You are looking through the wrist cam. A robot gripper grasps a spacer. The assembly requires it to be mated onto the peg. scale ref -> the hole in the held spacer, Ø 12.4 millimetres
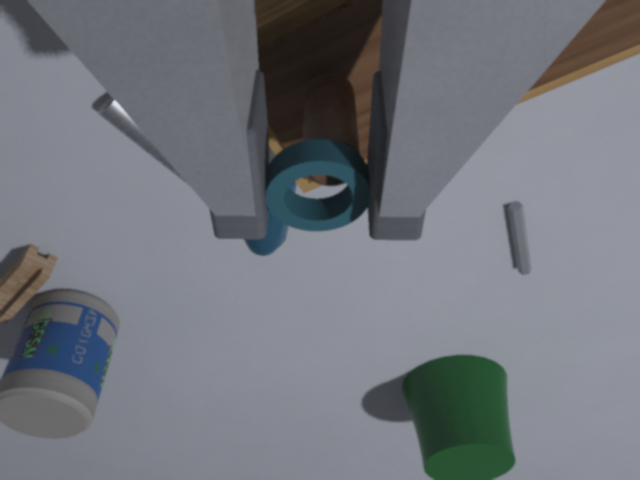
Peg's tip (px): [331, 169]
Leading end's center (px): [317, 176]
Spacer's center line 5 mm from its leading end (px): [318, 196]
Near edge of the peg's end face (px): [331, 151]
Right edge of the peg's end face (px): [353, 168]
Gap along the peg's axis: 1 mm
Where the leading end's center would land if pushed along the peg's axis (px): [317, 171]
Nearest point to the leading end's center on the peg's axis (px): [332, 173]
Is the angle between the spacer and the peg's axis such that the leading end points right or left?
Left
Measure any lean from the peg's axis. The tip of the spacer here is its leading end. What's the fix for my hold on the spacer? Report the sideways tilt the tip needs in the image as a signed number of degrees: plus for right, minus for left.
2°
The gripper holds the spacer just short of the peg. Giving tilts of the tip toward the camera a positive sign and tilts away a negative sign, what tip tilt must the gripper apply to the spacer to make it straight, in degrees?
-7°
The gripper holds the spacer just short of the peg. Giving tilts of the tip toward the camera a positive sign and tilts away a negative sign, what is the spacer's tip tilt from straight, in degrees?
+7°
